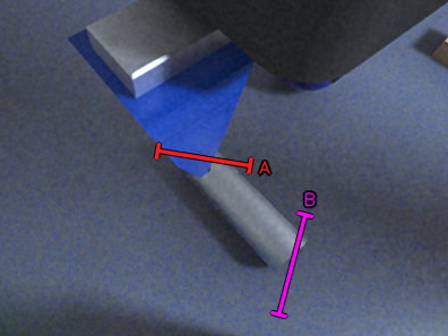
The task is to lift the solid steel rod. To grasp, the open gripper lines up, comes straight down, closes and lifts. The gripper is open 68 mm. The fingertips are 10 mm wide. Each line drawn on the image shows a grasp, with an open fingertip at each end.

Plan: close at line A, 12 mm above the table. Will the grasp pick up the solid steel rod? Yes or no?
No
